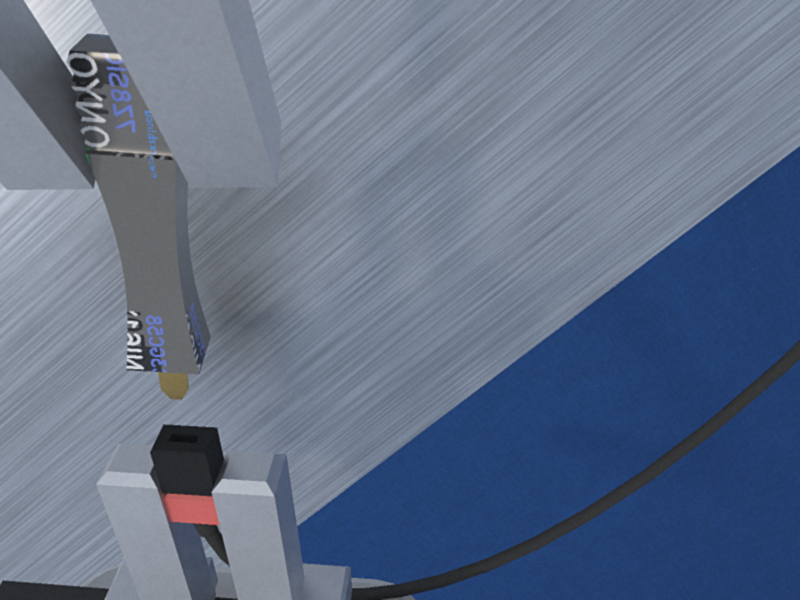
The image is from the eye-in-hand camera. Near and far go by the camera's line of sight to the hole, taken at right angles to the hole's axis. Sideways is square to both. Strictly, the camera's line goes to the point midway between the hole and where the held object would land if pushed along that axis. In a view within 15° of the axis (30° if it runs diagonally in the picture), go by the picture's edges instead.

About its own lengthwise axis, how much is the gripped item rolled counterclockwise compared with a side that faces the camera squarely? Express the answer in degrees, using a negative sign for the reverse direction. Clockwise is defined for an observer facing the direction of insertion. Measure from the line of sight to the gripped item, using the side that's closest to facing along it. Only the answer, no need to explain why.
-19

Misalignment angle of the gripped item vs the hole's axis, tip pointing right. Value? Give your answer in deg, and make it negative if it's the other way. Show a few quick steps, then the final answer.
Tip at x=176, y=398
50 mm back along its center line: x=144, y=170
If it were straight, that would be at x=116, y=166
The difference has a component of 26.2 px right
At about 6.69 px/mm, that's 26.2 / 6.69 = 3.9 mm
Its tail end leans asin(3.9 / 50) = 4° that way, so its tip points left
=> -4

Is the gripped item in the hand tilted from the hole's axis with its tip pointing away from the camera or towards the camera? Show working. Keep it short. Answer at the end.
If it were straight, the gripped item would be seen about 49° from end-on
It's seen about 46° from end-on
Its tail end leans 49 - 46 = 3° towards the camera, so its tip points away from the camera
=> Away

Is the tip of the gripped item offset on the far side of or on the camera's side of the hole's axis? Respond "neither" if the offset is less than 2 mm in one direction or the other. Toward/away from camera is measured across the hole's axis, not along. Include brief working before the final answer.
Tip at x=176, y=398, hole at x=183, y=438
Gap along the axis ≈ 10.1 mm
Pushed straight in, it lands at x=185, y=434
Its miss has a component of 3.6 px away from the camera
Scale that way ≈ 3.41 px/mm
Offset = 3.6 / 3.41 = 1.1 mm
=> neither

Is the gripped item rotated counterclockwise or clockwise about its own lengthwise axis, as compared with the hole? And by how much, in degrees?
Counterclockwise, 5 deg
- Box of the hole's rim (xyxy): [167, 433, 199, 443]
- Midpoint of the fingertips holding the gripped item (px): x=150, y=162
